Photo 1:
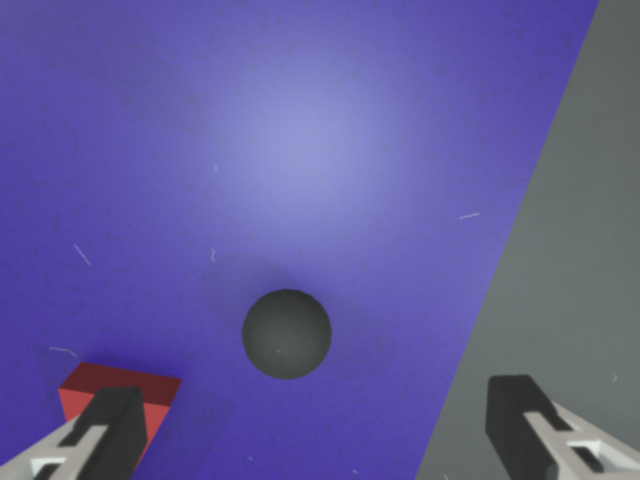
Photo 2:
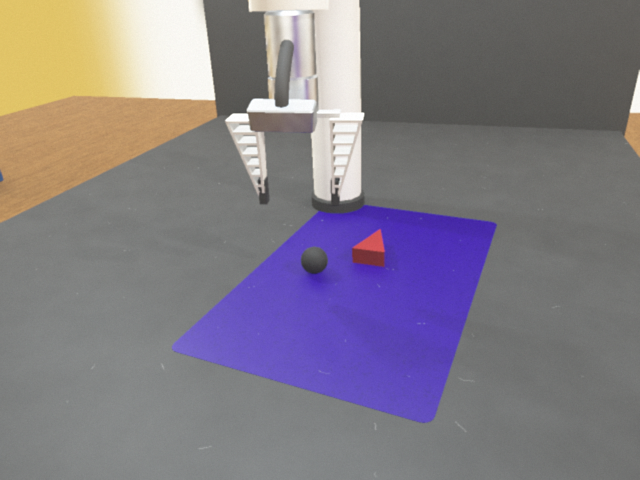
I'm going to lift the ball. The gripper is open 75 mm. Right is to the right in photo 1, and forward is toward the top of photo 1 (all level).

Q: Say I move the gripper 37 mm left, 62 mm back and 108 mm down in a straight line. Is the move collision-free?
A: No.
